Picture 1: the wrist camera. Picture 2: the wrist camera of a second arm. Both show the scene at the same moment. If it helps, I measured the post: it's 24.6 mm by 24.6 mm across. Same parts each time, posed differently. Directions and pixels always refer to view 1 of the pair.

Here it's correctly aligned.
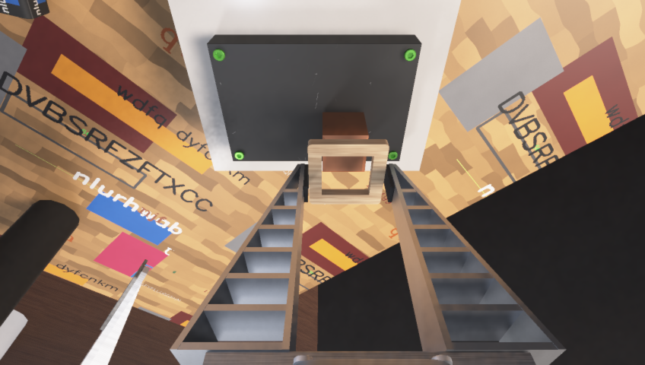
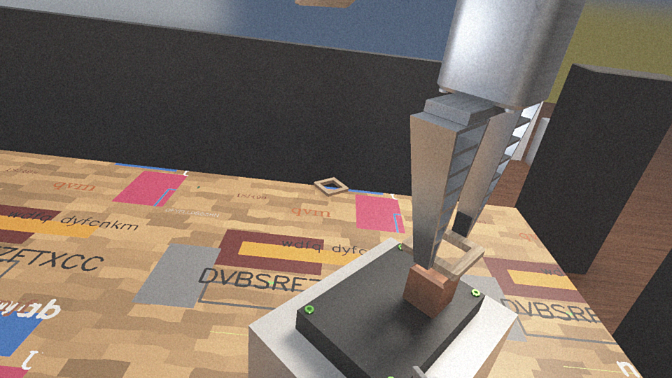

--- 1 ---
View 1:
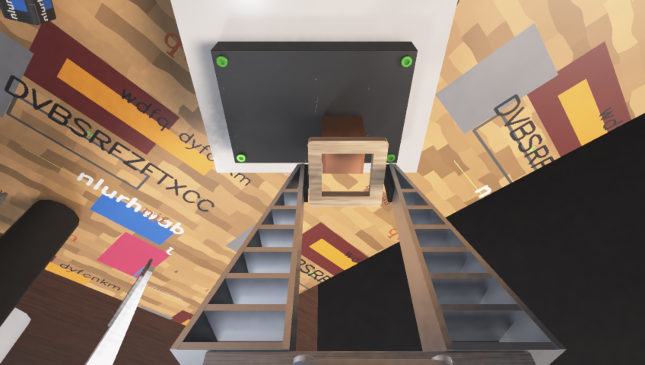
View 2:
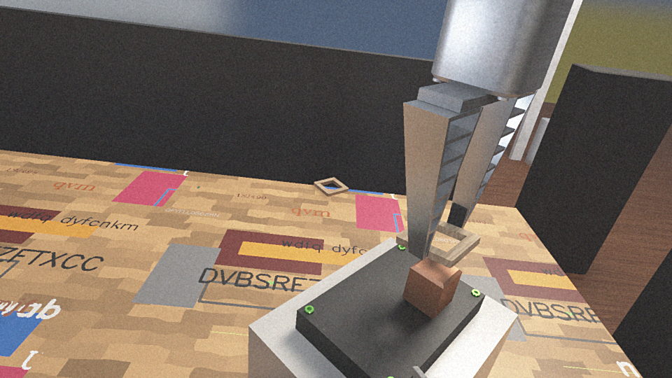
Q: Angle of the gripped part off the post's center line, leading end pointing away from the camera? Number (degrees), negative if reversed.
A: +8
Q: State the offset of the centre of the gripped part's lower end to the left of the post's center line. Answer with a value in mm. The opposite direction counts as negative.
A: -1
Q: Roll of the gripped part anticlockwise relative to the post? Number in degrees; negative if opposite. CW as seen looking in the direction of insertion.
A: 0
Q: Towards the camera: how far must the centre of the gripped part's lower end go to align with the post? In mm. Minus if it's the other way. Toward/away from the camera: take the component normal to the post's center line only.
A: -5
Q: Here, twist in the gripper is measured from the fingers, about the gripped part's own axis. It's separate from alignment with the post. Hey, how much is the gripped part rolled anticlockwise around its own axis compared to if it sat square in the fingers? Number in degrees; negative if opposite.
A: 0
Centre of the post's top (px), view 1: [343, 159]
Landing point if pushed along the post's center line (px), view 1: [344, 152]

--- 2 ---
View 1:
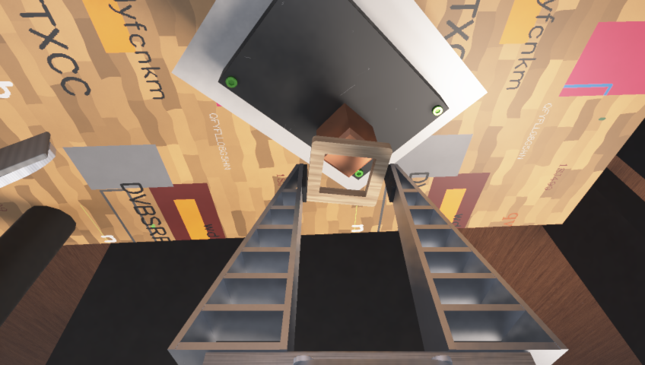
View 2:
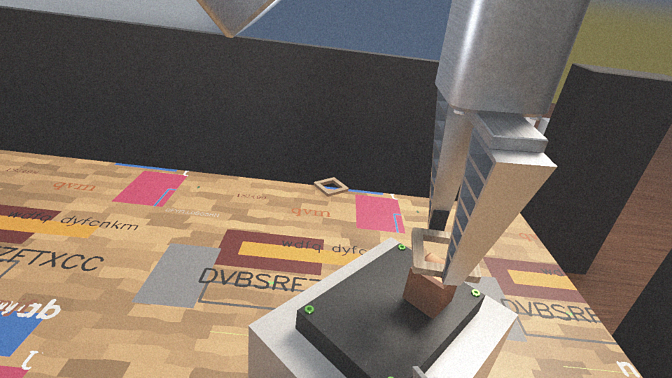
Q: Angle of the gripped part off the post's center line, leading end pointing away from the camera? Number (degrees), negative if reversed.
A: +3
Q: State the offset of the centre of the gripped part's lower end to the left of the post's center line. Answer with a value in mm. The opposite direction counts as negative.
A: +3
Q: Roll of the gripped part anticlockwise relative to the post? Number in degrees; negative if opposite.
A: +36
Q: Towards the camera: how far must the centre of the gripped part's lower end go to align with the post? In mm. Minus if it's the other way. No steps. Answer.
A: -1
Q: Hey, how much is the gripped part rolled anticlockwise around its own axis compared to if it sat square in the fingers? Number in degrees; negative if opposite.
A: -7
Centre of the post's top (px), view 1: [349, 156]
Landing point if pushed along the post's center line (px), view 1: [343, 156]

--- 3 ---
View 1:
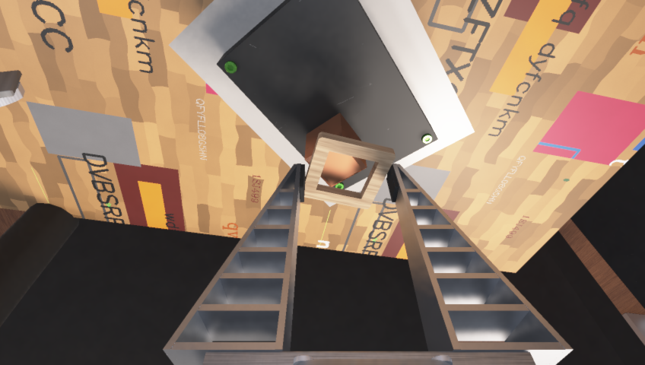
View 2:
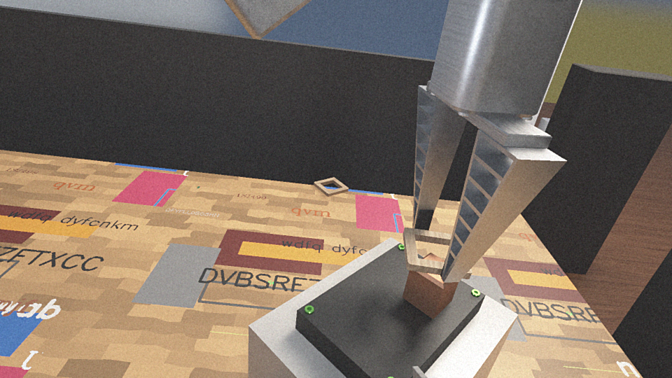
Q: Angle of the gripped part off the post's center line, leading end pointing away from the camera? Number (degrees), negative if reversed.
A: 0
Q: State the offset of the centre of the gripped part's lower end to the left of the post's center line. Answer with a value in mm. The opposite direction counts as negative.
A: -5
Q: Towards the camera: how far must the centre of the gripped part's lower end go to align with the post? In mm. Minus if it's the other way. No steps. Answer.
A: -1
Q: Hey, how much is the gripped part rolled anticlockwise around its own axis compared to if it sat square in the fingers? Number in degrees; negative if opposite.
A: -15
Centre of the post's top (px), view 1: [336, 165]
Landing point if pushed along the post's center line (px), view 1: [345, 163]

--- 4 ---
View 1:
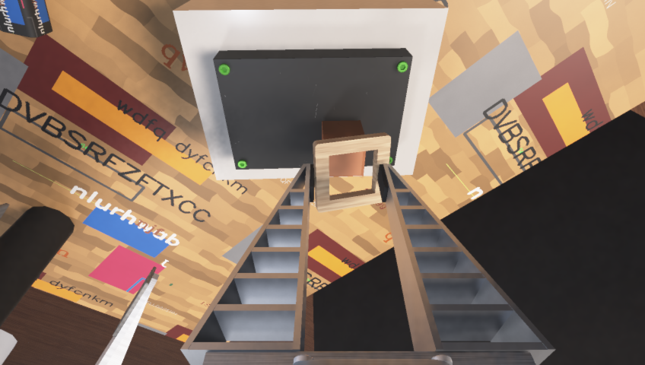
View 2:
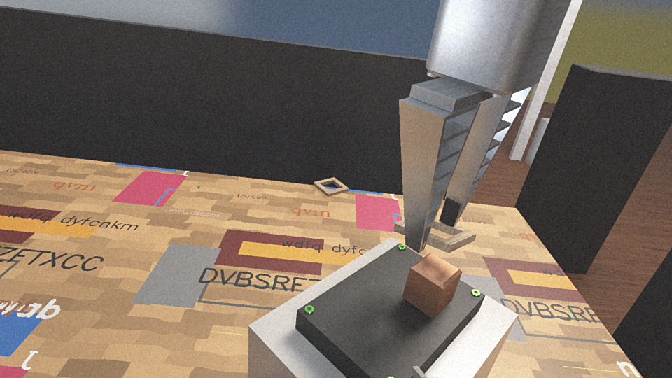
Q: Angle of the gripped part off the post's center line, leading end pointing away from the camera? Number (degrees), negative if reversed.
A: +7
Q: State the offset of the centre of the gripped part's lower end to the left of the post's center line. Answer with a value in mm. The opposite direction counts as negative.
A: -2
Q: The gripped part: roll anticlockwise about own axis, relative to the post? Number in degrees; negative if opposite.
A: 0
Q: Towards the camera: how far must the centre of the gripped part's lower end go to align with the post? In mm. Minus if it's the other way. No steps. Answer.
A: -8
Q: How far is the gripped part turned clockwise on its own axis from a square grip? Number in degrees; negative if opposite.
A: -1
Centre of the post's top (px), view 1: [344, 161]
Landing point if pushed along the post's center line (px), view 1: [346, 150]
